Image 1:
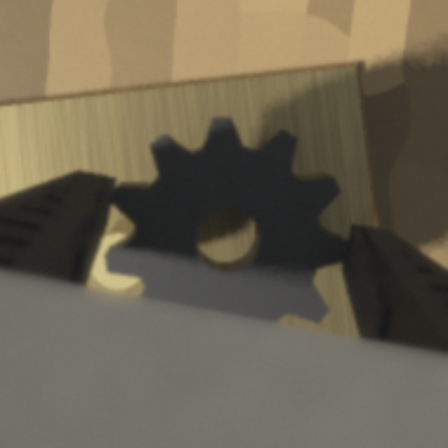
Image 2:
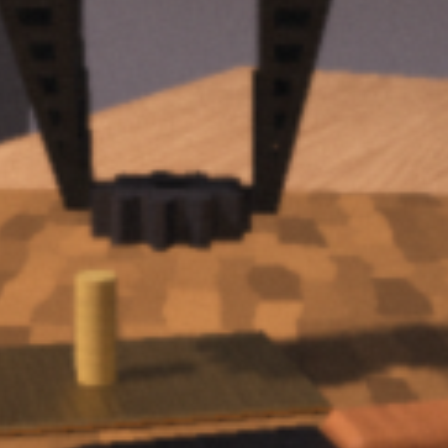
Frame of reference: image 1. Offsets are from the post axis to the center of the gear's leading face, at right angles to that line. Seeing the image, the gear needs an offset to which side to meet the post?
The left
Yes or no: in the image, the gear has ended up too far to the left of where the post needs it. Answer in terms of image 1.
No
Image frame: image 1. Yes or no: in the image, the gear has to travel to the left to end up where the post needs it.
Yes
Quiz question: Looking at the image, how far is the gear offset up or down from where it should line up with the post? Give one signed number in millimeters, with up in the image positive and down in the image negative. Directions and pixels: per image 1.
+5.2 mm
